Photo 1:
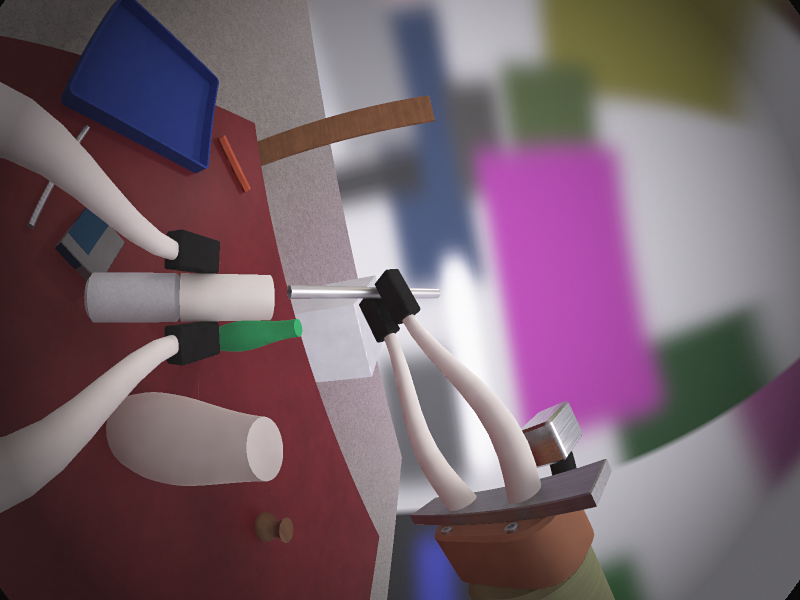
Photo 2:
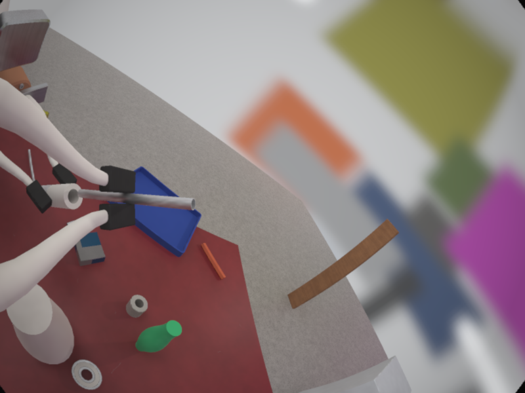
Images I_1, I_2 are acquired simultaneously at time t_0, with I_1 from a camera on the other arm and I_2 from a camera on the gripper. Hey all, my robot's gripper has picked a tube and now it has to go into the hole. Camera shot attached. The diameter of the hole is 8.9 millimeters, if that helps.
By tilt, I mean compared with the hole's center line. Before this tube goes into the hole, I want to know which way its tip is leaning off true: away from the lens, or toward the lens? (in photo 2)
Toward the lens
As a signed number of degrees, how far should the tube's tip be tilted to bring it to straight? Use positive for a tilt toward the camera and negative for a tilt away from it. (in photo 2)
-2.1°
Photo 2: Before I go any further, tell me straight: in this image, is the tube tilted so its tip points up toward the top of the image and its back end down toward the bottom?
Yes
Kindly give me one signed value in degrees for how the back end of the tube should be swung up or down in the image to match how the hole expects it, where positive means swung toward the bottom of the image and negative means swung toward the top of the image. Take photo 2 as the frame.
-3.1°
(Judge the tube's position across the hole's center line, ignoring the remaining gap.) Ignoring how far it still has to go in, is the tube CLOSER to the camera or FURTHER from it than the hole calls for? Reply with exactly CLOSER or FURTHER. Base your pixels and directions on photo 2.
FURTHER
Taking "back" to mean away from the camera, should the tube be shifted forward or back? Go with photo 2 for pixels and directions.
forward
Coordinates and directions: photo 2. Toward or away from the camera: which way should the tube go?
Toward the camera
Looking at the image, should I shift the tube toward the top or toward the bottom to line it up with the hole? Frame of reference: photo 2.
Shift it toward the bottom of the image.
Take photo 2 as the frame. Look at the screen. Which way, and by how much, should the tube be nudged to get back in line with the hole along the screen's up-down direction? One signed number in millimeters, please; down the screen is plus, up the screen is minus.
+1.9 mm
